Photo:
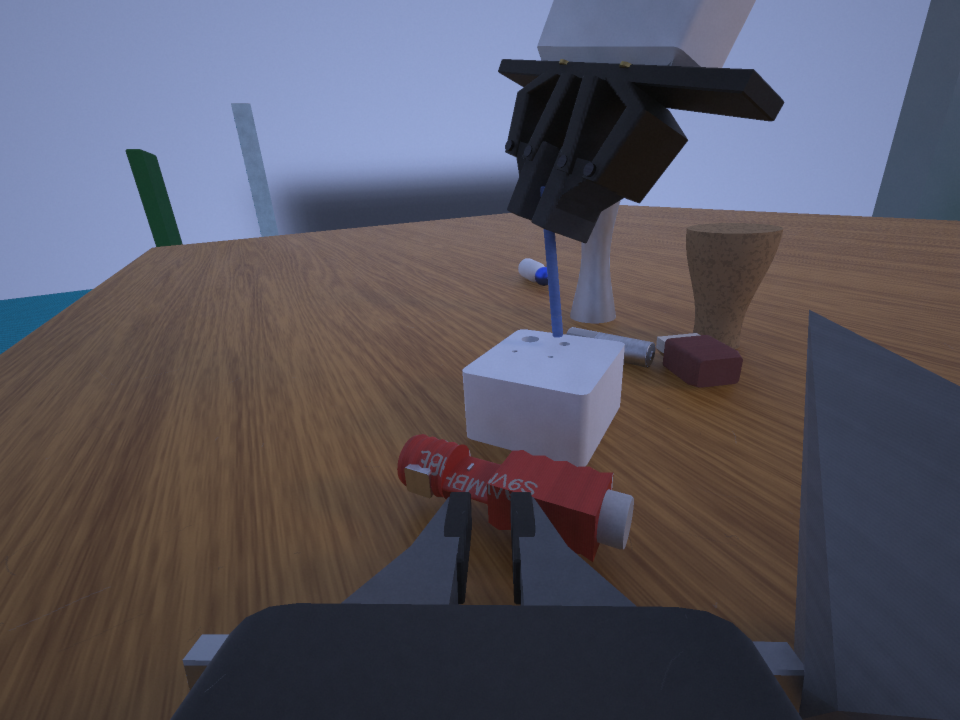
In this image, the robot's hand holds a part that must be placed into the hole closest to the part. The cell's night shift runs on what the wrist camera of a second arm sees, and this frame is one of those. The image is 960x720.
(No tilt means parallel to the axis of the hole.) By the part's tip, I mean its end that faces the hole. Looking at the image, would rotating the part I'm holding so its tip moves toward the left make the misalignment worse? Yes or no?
No
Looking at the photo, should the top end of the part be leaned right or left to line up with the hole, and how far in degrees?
Right, 6°
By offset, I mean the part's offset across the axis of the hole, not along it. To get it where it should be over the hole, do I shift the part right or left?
right
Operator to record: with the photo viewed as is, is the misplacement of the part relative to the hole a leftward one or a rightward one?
Leftward
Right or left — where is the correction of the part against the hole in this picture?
Right
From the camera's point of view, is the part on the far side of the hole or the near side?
The near side
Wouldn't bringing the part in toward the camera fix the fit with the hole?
No
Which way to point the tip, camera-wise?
Away from the camera.
